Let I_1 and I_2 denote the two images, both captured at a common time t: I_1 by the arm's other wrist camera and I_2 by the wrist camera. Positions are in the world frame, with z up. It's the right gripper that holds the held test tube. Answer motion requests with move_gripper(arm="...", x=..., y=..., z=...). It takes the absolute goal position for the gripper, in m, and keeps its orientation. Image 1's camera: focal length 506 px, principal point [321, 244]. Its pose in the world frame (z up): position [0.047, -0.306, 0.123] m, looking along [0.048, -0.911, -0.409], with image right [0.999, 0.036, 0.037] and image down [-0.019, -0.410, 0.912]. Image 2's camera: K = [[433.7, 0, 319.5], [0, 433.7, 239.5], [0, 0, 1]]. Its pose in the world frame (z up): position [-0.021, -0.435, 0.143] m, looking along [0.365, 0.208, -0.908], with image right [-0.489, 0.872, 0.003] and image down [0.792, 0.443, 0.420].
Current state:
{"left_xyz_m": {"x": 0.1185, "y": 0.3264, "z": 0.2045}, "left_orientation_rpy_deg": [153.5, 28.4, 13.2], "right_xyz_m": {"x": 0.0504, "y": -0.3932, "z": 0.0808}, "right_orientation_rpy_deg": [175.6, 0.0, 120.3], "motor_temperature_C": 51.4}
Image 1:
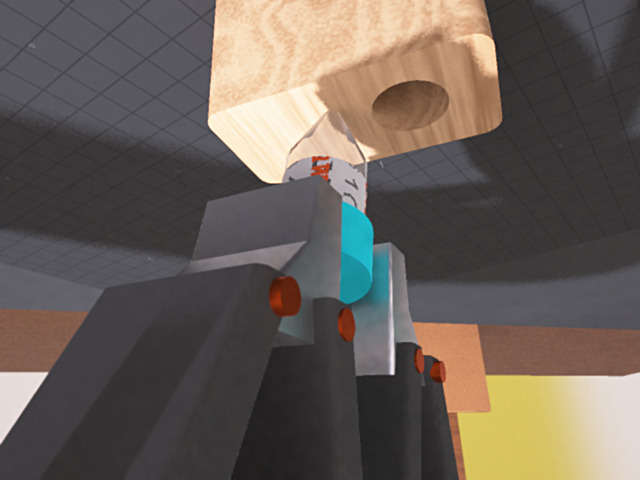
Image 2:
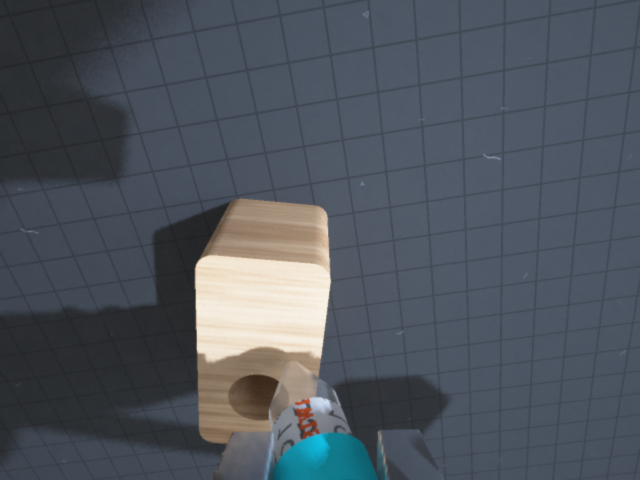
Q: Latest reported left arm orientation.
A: [153.5, 28.4, 13.2]

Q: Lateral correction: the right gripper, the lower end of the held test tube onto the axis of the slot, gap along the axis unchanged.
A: move_gripper(arm="right", x=0.0694, y=-0.3950, z=0.0808)

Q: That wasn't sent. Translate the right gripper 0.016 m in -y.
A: move_gripper(arm="right", x=0.0504, y=-0.4092, z=0.0808)
